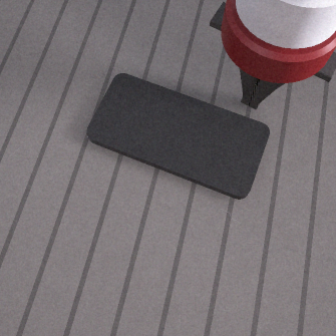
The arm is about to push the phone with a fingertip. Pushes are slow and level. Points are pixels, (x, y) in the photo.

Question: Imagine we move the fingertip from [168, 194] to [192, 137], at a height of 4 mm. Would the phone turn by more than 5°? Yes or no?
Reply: Yes

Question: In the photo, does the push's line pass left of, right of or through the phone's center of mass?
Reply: Right of it

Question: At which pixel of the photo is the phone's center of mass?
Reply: [178, 133]

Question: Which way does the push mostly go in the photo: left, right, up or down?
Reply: up
